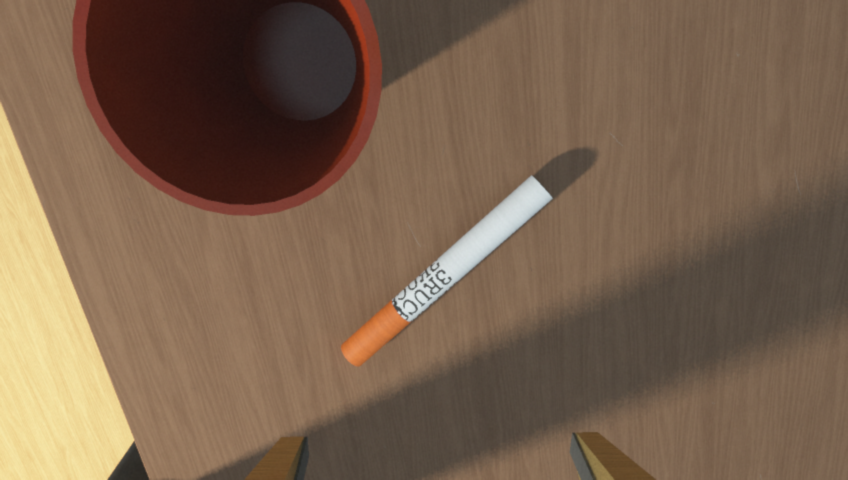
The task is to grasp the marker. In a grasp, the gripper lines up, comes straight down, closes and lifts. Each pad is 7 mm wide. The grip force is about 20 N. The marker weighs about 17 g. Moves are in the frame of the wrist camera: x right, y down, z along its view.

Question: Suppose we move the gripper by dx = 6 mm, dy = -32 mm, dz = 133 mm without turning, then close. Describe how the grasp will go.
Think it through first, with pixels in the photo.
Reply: Open fingertips: (376, 282) and (510, 282)
Their height above the table: 18 mm
Way in: clear.
Between the pads: nothing. They close 2 mm short of it.
Answer: The fingers miss it, and close on air.

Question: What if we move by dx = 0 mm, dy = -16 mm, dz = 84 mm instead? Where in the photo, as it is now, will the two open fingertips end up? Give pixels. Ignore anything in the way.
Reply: (352, 330) and (516, 329)

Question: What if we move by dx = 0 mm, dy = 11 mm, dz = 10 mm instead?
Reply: (316, 470) and (560, 466)

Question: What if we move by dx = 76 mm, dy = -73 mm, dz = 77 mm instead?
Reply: (535, 195) and (702, 195)
